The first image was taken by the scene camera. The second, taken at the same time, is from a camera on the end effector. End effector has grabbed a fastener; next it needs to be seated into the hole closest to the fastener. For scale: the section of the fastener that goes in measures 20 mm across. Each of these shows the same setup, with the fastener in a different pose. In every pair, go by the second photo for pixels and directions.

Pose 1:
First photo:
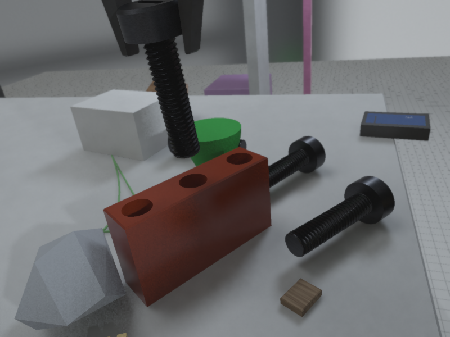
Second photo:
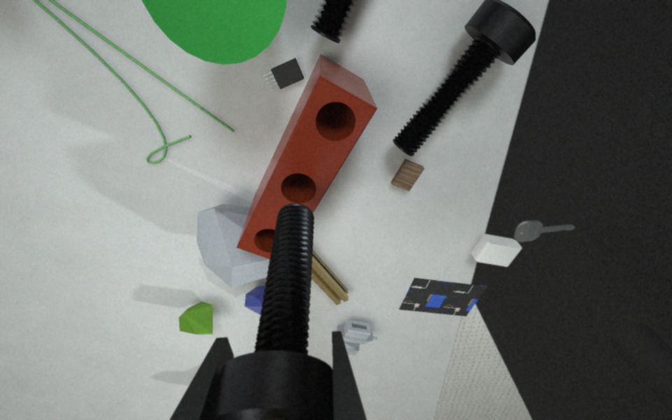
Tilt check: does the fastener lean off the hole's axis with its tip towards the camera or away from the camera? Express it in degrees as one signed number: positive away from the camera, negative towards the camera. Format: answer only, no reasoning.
-7
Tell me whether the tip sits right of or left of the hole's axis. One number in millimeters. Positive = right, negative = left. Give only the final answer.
0.5
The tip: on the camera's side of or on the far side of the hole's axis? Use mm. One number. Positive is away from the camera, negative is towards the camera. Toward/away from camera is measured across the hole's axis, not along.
2.1
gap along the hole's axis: 24.8 mm

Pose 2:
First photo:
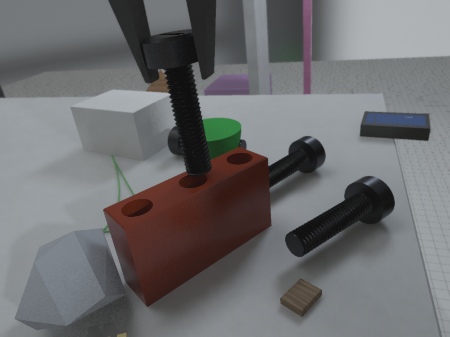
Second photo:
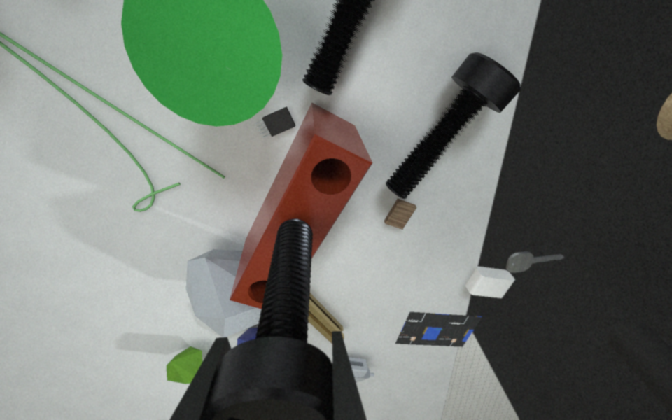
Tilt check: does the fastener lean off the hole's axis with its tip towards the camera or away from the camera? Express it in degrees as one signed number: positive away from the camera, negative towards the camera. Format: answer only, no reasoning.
-1
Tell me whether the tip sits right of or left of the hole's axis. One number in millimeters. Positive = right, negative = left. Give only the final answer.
0.4
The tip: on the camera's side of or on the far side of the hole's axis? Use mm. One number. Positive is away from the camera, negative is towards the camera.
-9.2
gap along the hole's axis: 4.1 mm

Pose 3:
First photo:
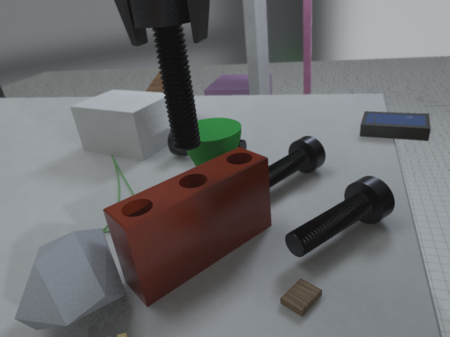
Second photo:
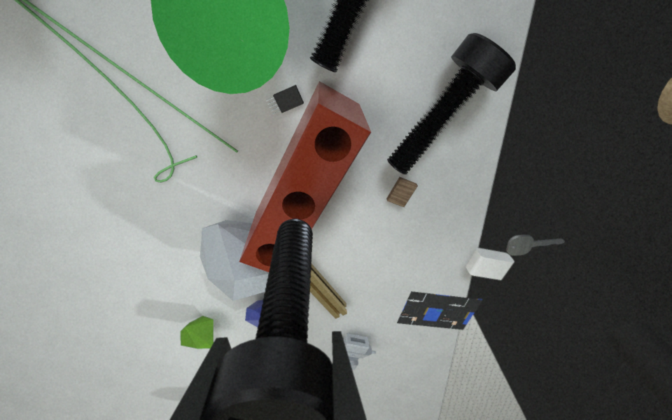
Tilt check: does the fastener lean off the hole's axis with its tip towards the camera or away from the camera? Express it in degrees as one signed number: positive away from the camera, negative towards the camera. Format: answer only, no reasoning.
0
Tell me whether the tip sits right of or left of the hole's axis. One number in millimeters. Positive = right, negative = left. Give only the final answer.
0.0
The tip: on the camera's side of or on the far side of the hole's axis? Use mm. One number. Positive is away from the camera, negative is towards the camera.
0.0
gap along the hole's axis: 28.5 mm

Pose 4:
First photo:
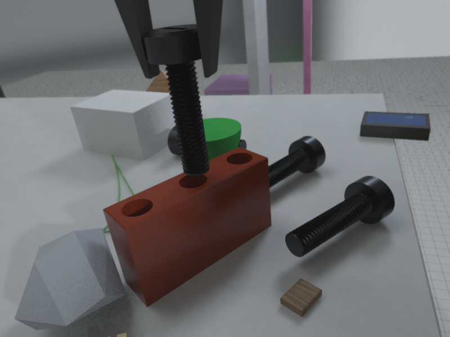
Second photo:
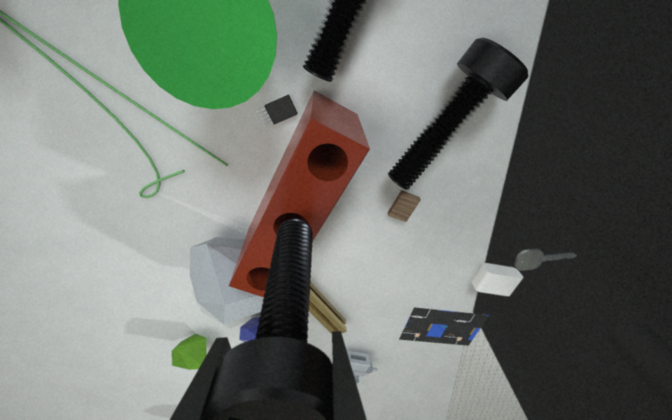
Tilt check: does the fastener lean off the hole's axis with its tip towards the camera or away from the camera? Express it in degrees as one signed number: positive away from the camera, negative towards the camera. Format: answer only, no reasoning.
0
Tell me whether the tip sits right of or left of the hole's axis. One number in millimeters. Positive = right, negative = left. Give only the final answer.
2.5
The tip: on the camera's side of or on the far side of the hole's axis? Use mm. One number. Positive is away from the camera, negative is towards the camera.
-2.9
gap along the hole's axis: 7.8 mm
